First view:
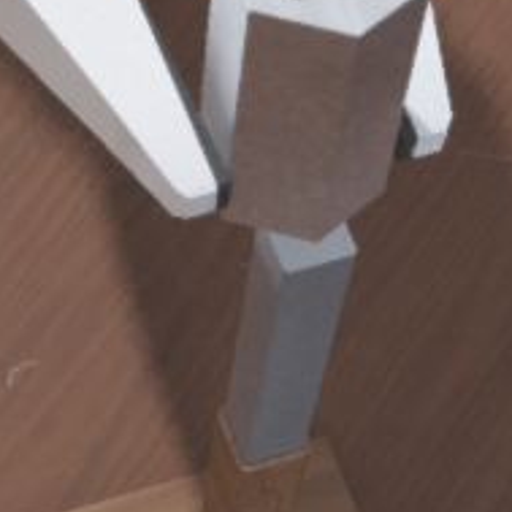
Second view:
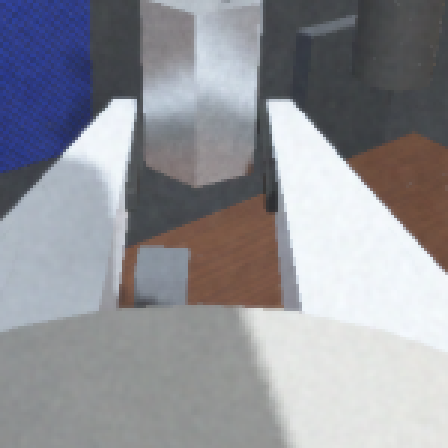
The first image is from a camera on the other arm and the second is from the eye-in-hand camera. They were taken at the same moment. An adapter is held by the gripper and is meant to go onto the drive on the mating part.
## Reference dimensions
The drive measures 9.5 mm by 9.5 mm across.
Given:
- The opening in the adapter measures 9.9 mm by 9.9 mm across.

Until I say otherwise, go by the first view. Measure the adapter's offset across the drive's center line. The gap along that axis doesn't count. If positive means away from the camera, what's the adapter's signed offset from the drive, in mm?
-6.3 mm
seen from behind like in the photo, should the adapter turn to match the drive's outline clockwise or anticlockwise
anticlockwise
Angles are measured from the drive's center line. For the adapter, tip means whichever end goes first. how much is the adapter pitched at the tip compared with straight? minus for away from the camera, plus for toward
+5°
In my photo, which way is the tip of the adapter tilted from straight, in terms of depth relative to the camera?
Toward the camera
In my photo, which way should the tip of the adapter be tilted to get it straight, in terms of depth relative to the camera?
Away from the camera
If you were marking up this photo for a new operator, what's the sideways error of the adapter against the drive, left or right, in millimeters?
Left, 3.5 mm
